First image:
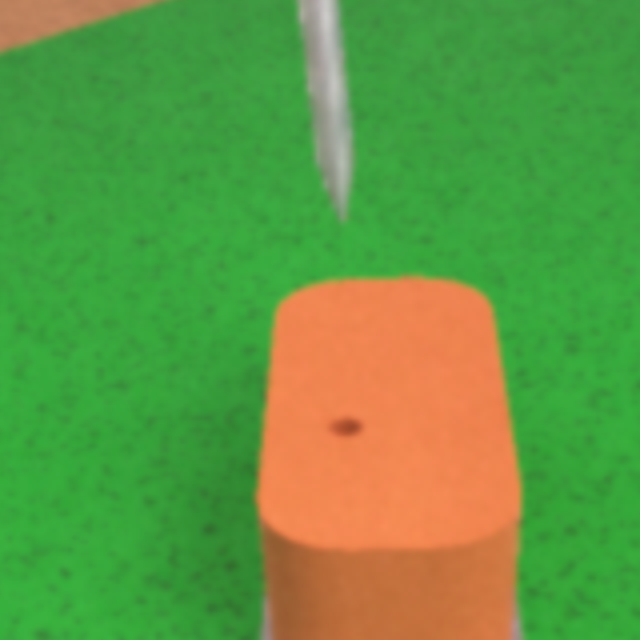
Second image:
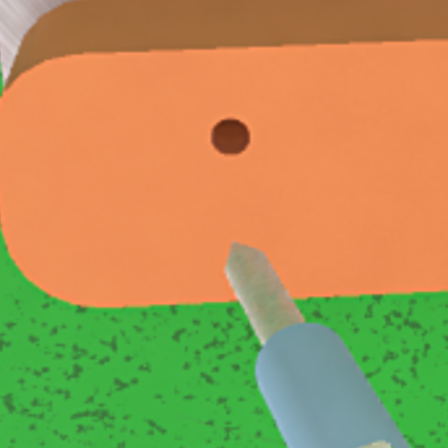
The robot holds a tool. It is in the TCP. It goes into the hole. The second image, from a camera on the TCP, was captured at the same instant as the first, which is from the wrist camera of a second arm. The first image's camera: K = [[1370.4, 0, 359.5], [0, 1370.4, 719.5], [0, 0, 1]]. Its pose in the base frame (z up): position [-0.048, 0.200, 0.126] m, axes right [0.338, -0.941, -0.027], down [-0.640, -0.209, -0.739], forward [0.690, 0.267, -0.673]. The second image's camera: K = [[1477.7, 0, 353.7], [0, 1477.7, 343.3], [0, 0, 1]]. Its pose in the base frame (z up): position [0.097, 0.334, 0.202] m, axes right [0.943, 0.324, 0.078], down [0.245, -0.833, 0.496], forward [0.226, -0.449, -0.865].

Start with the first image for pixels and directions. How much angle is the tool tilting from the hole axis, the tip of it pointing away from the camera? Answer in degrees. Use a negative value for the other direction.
-11
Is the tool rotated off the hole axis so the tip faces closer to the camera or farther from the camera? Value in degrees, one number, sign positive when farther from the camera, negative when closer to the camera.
-11
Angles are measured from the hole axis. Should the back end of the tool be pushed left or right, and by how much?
Right, 4°
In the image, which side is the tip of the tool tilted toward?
Right
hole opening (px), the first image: (345, 427)
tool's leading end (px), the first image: (341, 221)
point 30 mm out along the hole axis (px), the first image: (338, 228)
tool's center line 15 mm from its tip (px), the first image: (328, 99)
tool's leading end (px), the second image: (234, 244)
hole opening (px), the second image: (230, 137)
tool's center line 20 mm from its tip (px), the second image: (273, 314)
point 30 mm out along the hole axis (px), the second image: (231, 237)
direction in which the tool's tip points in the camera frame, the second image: [-0.27, -0.41, 0.87]
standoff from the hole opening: 30.7 mm
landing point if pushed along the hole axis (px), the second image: (232, 141)
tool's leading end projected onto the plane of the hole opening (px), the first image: (349, 426)
